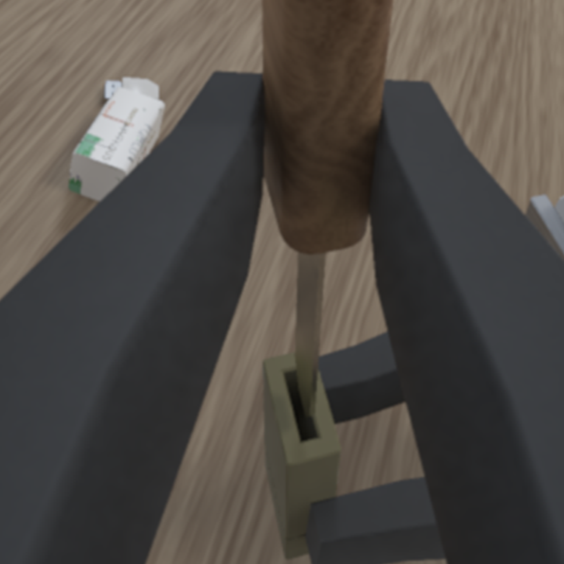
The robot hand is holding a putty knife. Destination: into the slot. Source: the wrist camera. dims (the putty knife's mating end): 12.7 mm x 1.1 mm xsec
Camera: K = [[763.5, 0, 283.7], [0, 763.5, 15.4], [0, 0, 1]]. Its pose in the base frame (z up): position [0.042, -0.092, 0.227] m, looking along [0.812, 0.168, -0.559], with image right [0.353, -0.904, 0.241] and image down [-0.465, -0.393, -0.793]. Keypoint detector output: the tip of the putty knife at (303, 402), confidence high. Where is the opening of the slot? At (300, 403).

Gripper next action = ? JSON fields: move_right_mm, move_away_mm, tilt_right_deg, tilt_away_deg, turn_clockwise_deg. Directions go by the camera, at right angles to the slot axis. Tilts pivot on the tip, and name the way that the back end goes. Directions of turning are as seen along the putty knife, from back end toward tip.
{"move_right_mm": -0.7, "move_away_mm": 1.9, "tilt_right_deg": 0, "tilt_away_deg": 0, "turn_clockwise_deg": 0}

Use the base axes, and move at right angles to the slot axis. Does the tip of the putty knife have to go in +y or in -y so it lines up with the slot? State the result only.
+y

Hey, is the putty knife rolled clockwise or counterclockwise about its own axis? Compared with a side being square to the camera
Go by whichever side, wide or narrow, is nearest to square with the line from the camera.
Counterclockwise

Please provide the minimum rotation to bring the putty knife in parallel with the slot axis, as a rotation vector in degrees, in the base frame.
[0, 0, 0]

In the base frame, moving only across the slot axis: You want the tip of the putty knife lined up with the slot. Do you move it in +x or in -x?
+x

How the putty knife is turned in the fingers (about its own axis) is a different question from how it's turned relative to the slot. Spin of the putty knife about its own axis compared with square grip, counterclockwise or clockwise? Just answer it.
Counterclockwise

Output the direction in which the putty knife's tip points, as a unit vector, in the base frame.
[0.12, -0.20, -0.97]

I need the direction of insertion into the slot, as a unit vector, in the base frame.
[0.12, -0.20, -0.97]

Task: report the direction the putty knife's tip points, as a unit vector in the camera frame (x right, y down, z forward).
[-0.01, 0.80, 0.60]

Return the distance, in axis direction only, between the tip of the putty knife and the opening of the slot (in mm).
4.1

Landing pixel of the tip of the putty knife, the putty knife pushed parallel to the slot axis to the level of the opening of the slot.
(303, 411)

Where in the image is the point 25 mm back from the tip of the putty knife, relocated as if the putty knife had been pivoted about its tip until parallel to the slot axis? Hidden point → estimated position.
(306, 340)
